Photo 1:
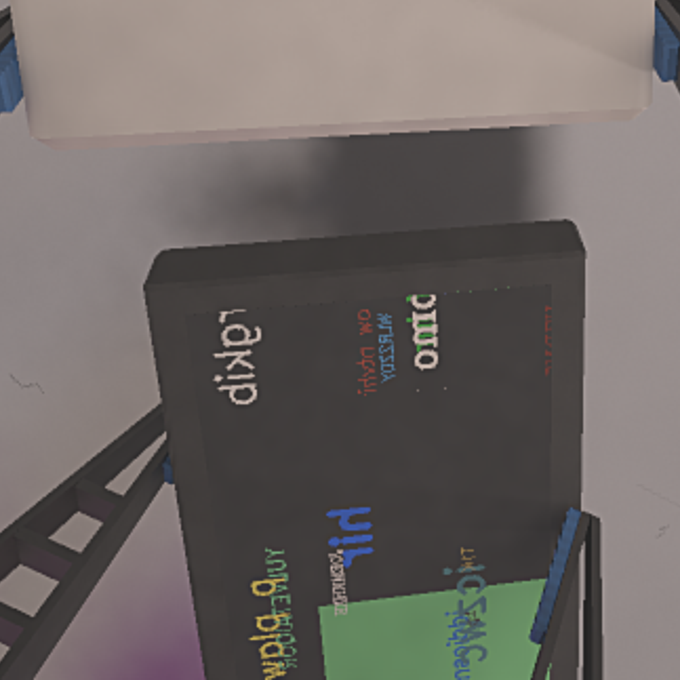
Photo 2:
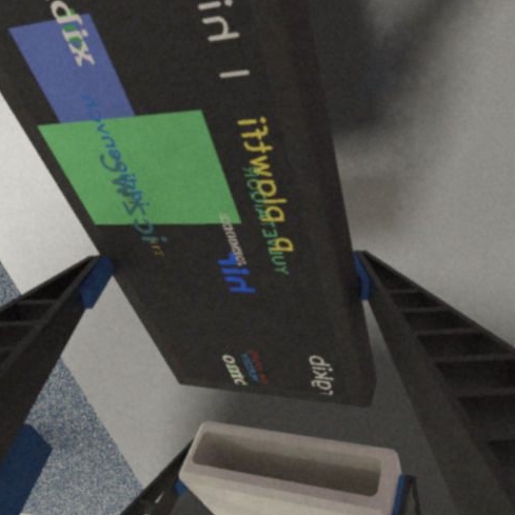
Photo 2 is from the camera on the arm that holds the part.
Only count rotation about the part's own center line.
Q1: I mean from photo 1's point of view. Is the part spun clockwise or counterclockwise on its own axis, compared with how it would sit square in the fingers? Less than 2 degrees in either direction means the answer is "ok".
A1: Counterclockwise
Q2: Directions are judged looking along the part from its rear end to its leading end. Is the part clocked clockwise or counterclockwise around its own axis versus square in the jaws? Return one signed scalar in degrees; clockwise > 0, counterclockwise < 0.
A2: +23
